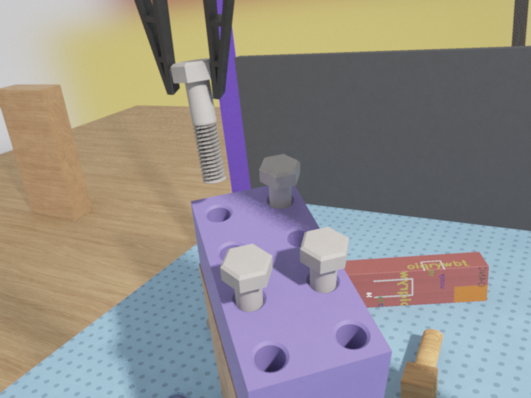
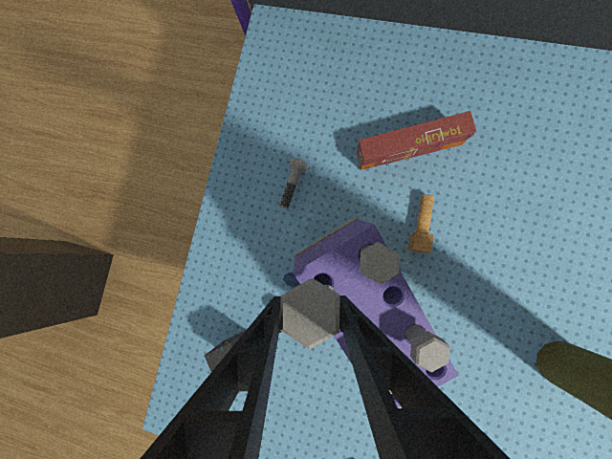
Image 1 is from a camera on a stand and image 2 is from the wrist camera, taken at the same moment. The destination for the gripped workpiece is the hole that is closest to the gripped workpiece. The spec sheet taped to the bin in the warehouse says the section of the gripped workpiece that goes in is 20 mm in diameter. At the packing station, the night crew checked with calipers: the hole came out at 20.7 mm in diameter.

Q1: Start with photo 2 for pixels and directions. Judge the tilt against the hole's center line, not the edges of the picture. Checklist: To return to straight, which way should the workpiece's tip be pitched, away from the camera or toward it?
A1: The tip should be pitched 17.9° toward the camera.
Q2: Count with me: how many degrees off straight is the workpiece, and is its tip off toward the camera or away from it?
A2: 17.9 degrees, away from the camera.
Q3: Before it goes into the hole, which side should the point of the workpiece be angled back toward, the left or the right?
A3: It should be angled back toward the left.
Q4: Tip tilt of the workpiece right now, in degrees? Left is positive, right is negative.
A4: -6.3°
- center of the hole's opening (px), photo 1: (218, 213)
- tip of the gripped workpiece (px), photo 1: (214, 180)
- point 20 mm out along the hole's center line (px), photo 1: (216, 194)
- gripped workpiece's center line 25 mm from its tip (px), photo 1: (209, 150)
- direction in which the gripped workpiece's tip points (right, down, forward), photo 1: [0.14, 0.94, 0.33]
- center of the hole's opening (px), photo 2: (322, 283)
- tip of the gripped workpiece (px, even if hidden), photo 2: (325, 295)
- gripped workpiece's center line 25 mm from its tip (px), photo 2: (322, 298)
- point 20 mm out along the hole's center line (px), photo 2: (324, 290)
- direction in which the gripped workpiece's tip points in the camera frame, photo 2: [0.16, 0.10, 0.98]
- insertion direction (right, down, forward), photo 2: [-0.02, -0.18, 0.98]
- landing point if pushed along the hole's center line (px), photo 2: (322, 283)
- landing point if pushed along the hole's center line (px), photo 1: (218, 212)
